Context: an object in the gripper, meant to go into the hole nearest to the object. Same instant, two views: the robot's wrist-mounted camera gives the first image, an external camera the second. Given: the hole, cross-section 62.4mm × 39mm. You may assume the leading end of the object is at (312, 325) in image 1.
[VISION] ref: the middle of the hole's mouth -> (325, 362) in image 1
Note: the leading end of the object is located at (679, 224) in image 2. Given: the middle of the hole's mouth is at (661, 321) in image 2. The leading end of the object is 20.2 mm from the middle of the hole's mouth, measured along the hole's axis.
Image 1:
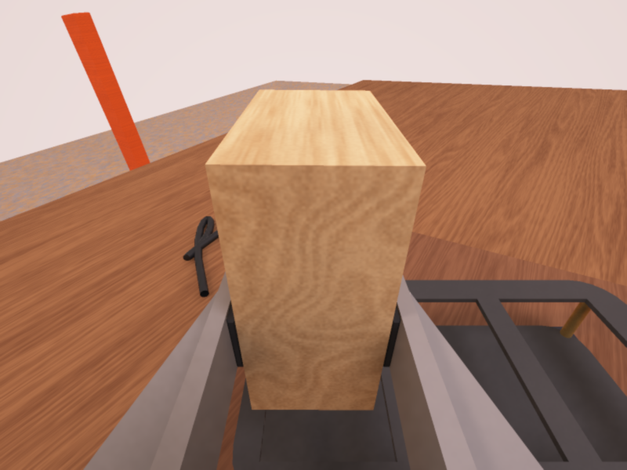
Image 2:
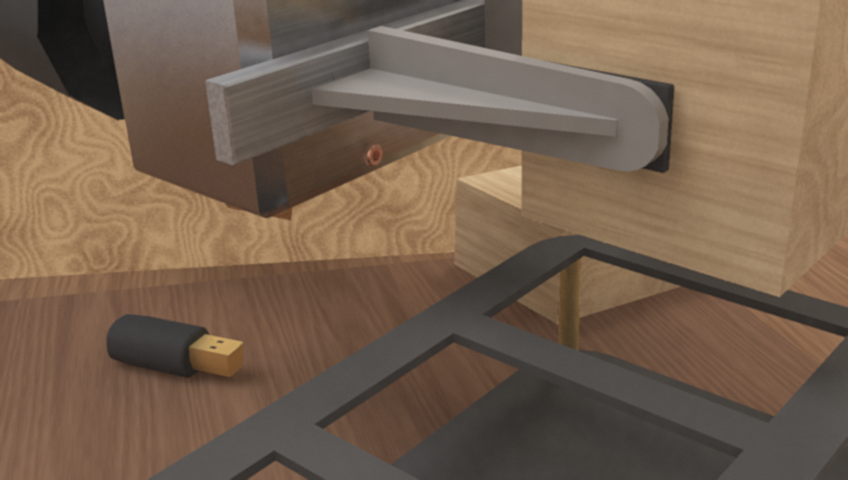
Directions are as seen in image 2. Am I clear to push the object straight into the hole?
No. Move the object 3.8 mm toward the viewer. Then slide it straight in.

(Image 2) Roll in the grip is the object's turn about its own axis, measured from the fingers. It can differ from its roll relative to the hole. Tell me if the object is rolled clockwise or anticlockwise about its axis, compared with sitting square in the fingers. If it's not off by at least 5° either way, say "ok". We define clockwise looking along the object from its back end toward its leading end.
ok
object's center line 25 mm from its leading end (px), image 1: (313, 266)
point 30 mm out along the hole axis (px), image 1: (327, 304)
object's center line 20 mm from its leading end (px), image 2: (687, 129)
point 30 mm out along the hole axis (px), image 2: (671, 185)
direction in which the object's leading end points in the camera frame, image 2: [0.04, 0.89, 0.45]
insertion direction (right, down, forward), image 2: [0.04, 0.90, 0.43]
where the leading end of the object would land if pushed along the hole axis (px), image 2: (673, 313)
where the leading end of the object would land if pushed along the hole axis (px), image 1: (312, 362)

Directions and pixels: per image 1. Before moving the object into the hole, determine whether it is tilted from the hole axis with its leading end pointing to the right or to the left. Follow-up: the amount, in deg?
0°
